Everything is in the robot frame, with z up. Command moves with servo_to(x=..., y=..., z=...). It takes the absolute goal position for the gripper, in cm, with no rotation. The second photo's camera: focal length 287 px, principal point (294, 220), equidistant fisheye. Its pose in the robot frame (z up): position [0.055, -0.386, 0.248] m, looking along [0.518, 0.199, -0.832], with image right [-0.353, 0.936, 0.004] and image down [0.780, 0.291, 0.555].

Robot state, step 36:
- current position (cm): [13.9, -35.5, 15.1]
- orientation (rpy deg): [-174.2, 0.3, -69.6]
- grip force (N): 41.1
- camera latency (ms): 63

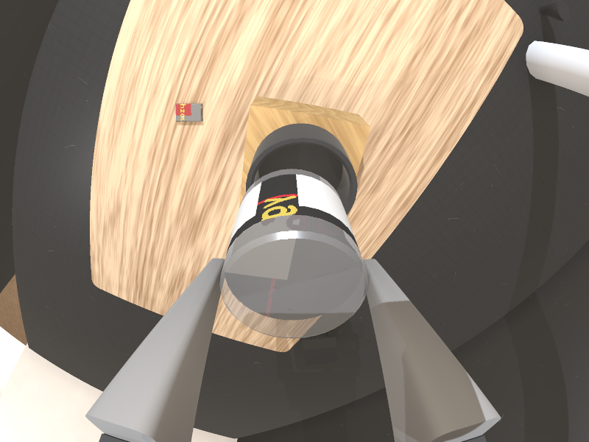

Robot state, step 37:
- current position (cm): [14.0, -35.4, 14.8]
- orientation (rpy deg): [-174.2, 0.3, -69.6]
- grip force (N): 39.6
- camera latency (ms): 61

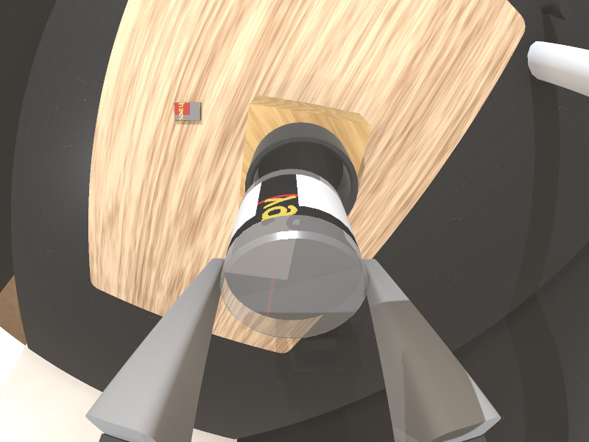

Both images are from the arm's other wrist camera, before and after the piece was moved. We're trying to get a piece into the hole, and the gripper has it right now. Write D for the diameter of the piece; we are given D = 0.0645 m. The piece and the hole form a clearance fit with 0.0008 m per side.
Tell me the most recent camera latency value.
61 ms

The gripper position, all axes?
[14.0, -35.4, 14.8]

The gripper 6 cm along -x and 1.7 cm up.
servo_to(x=8.0, y=-35.4, z=16.5)
